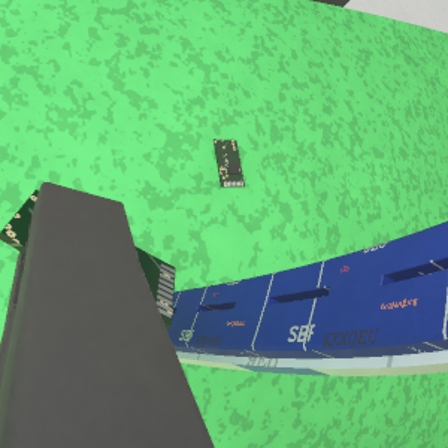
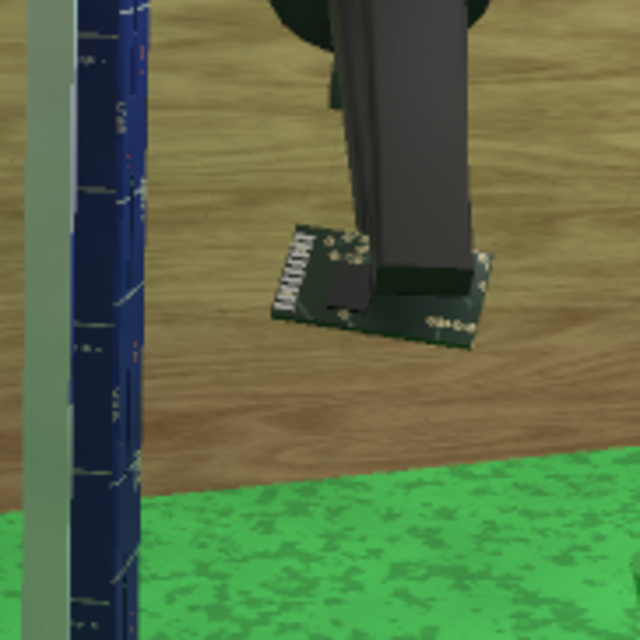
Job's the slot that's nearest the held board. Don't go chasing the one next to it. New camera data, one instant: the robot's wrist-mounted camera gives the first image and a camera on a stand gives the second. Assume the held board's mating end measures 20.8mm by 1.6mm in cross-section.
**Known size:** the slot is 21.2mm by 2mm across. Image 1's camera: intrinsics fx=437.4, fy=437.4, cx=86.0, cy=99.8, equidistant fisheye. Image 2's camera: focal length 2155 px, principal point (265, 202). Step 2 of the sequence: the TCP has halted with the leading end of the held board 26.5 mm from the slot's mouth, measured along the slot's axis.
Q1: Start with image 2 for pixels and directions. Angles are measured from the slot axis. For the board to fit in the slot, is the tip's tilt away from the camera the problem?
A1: Yes
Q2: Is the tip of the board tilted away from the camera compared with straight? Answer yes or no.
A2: yes
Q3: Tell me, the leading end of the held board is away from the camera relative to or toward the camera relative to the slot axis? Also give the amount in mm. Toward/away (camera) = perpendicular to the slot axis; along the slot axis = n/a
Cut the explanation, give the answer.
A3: away, 10.5 mm
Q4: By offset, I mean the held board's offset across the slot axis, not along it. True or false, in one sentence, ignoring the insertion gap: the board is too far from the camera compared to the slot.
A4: True, it is too far from the camera.
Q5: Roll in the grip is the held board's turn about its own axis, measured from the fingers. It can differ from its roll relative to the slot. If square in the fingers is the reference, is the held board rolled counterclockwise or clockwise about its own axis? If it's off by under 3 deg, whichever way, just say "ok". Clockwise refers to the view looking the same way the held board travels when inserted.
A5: ok
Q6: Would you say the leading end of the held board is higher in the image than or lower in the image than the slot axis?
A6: lower
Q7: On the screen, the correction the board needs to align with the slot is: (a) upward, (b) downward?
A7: (a) upward
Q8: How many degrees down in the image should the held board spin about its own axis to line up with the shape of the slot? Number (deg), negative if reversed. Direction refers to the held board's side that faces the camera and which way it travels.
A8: 48
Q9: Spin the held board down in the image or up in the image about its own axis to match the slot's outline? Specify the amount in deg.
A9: down, 48 deg
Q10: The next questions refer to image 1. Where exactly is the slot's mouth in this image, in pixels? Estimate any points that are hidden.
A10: (295, 296)
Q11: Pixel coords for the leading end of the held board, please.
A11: (172, 296)
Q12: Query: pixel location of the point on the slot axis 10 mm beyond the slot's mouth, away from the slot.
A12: (263, 281)
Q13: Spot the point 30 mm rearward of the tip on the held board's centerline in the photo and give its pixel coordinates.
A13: (47, 228)
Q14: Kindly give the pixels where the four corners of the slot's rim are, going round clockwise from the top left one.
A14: (268, 297), (329, 286), (327, 295), (266, 304)
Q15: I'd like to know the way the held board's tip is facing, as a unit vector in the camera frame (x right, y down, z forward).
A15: [0.86, 0.49, -0.09]
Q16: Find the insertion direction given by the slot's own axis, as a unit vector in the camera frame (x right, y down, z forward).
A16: [0.87, 0.49, 0.02]
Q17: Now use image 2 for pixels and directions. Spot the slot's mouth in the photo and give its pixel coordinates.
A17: (131, 233)
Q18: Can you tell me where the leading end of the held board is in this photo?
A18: (283, 270)
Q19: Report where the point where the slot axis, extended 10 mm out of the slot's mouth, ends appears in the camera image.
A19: (185, 236)
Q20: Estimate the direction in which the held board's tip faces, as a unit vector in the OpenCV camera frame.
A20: [-0.97, -0.15, 0.20]
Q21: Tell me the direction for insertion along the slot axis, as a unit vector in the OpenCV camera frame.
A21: [-0.99, -0.05, 0.16]
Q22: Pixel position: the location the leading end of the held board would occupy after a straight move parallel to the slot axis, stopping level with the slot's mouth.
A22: (141, 262)
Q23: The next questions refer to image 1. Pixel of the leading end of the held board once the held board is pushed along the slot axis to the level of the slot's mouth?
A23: (265, 336)
